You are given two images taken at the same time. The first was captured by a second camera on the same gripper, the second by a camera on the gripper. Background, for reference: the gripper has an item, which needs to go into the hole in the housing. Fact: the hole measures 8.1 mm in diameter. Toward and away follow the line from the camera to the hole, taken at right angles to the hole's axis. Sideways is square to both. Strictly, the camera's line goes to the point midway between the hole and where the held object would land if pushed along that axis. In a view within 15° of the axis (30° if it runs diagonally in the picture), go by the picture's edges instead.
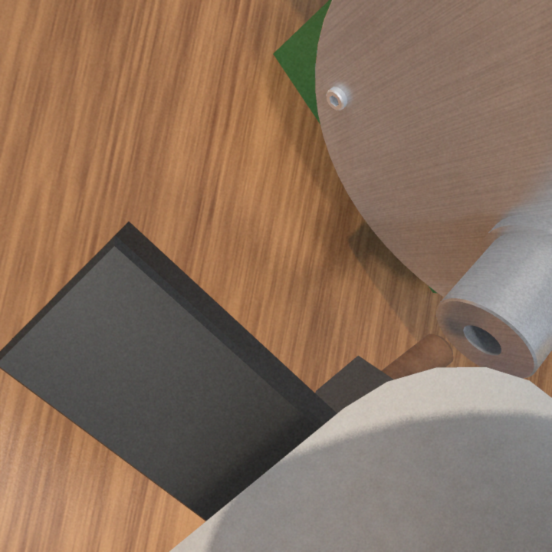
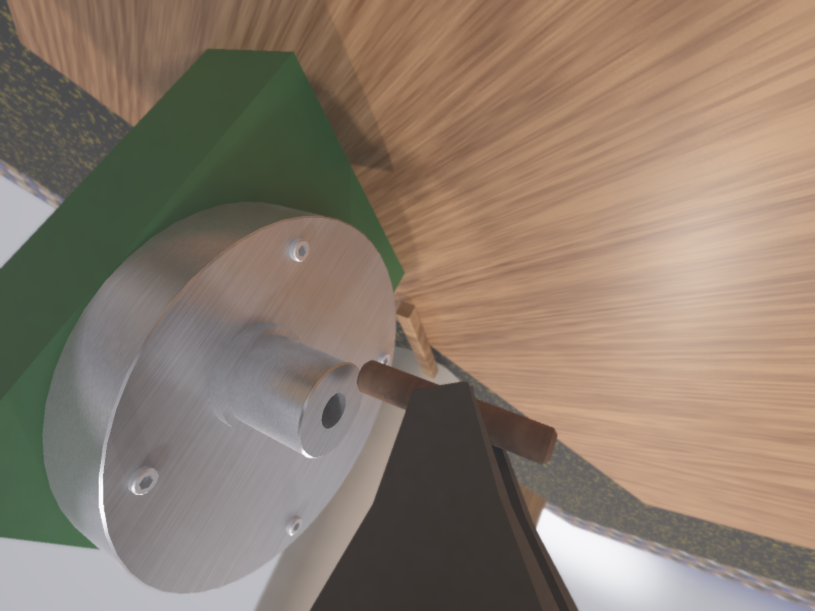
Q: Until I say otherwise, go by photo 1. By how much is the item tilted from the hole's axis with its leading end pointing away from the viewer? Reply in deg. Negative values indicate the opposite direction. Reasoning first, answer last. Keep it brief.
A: If it were straight, the item would be seen about 65° from end-on
It's seen about 62° from end-on
Its tail end leans 65 - 62 = 3° toward the viewer, so its leading end points away from the viewer
So: 3
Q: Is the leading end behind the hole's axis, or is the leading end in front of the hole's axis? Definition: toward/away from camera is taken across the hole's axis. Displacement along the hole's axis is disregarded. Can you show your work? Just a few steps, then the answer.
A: Photo 1: leading end at (442, 345), hole at (482, 340)
Photo 2: leading end at (362, 374), hole at (334, 410)
Let g be the gap along the axis, d the offset away from photo 1's camera, and s the offset to the right in photo 1
s ≈ -5.1 mm
In photo 1 it looks 5.8 mm out along the axis: 0.88 g + 0.47 d + 0.01 s = 5.8
In photo 2 it looks -9.5 mm across the axis (down is positive): -0.85 d + 0.52 s = -9.5
Solving: g = 2.3 mm, d = 8.1 mm
So: behind
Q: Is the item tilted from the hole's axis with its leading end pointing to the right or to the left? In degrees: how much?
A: right, 9°
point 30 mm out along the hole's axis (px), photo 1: (387, 456)
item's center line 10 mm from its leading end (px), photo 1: (408, 372)
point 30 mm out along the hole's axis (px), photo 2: (459, 469)
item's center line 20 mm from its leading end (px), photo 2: (448, 407)
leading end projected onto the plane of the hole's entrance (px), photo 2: (353, 370)
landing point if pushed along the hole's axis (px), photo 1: (449, 338)
